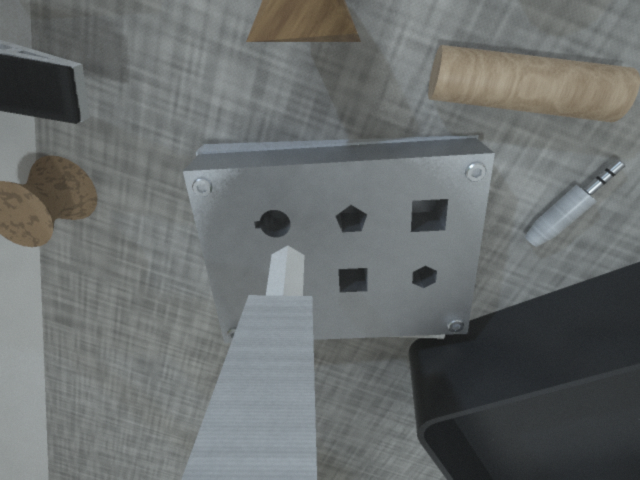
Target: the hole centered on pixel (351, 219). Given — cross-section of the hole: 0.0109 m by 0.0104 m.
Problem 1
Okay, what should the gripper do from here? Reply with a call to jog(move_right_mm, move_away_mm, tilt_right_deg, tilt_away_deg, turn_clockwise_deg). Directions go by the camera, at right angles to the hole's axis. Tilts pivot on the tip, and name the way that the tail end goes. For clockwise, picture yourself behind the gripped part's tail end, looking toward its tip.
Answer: jog(20.1, -4.2, -1, -8, -5)

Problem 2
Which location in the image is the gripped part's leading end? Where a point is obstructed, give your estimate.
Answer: (288, 258)

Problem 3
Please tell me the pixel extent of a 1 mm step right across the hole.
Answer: 2.9

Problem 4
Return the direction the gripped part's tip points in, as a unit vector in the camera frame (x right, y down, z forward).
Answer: [-0.01, -0.60, 0.80]

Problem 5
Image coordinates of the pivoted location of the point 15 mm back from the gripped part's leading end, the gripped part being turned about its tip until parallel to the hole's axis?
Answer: (283, 288)

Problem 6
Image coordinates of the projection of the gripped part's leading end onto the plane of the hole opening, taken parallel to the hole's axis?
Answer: (292, 229)
